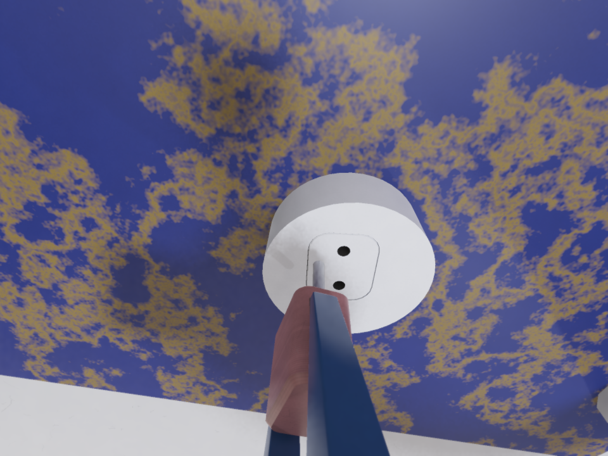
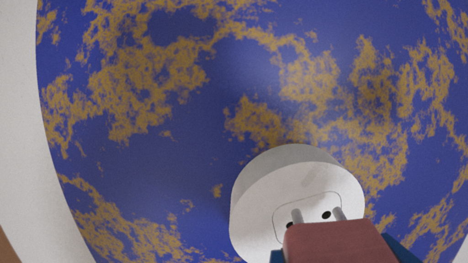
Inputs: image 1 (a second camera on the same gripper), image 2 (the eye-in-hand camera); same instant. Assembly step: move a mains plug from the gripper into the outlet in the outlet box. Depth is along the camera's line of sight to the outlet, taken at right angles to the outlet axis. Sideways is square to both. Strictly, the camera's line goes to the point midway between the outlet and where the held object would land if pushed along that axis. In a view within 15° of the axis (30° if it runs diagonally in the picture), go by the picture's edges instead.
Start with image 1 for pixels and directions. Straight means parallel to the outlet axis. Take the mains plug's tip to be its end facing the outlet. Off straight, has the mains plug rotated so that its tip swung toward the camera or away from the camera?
Toward the camera
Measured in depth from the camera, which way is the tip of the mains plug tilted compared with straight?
Toward the camera
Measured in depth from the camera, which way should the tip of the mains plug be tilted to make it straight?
Away from the camera
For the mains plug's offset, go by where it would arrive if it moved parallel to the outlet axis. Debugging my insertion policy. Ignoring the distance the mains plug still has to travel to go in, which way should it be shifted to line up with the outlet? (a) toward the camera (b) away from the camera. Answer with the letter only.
b
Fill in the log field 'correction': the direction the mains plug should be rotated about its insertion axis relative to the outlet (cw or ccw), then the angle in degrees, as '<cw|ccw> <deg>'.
ccw 14.9
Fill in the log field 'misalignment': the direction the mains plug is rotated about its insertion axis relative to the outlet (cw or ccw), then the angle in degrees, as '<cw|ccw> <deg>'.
cw 14.9
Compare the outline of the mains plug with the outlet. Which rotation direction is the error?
Clockwise
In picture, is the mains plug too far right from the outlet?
No
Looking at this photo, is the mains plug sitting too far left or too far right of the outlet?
It's sitting too far left.
